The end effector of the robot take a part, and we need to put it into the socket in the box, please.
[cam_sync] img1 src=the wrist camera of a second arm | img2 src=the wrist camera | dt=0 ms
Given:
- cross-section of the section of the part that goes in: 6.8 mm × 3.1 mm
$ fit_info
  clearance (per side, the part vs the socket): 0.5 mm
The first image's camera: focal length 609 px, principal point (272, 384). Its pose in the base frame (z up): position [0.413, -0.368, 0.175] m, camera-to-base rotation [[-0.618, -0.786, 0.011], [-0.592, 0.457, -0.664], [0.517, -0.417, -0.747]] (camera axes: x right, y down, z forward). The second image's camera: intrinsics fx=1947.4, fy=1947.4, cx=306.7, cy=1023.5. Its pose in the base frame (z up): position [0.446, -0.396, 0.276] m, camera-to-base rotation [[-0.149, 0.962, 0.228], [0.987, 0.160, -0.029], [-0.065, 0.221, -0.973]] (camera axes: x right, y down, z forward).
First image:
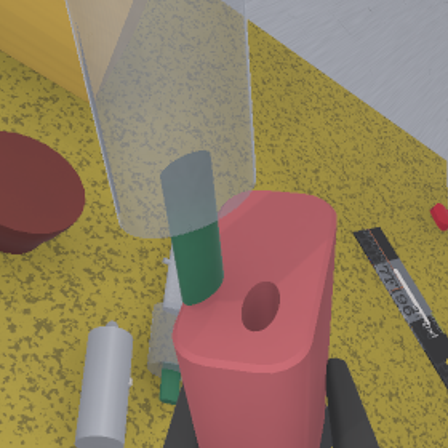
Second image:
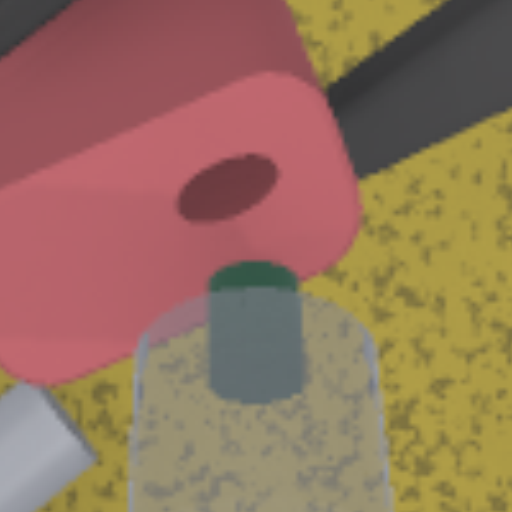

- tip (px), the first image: (203, 289)
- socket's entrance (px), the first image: (260, 305)
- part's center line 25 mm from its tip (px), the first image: (167, 38)
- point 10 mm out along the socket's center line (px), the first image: (255, 231)
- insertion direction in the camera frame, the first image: [0.03, 0.61, 0.80]
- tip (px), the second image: (253, 279)
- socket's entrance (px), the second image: (227, 189)
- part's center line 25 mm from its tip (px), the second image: (259, 471)
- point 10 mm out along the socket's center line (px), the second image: (244, 247)
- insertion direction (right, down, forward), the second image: [-0.14, -0.70, 0.70]
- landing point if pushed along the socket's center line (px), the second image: (252, 275)
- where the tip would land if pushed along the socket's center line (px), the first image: (204, 294)
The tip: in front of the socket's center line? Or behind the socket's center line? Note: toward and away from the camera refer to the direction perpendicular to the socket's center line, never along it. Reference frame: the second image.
behind
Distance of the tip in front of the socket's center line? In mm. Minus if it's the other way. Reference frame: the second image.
-6.6
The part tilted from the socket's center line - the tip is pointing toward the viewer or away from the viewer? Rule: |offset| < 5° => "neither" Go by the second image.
neither
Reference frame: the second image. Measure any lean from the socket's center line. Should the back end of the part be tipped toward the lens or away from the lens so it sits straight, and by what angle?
Toward the lens, 2°
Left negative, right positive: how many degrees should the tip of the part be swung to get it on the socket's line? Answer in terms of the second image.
-7°
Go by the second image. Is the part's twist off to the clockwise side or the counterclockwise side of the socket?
clockwise
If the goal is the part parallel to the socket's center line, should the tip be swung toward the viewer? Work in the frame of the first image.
no
